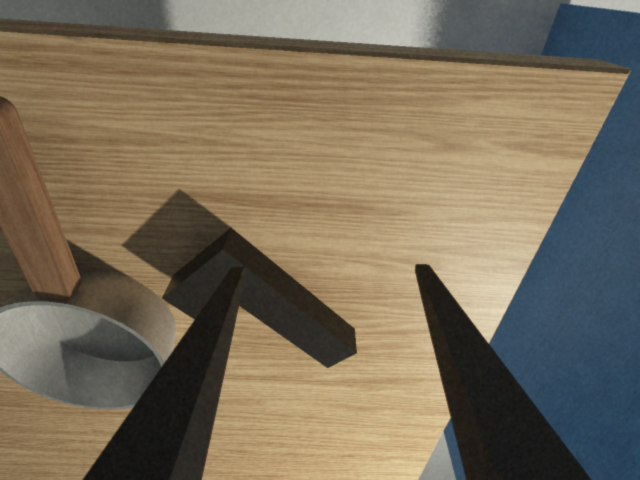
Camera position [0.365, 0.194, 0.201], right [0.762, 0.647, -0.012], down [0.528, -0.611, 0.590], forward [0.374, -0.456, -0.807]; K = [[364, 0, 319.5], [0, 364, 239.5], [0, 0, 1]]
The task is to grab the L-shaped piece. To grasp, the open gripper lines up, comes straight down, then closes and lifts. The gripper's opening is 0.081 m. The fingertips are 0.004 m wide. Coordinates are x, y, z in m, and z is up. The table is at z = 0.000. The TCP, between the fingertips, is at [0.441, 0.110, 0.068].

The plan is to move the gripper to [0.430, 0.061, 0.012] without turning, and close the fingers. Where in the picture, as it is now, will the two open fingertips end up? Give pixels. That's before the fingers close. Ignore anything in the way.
[205, 247] and [329, 245]

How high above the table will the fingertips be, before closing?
0.012 m

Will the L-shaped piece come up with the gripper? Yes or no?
No
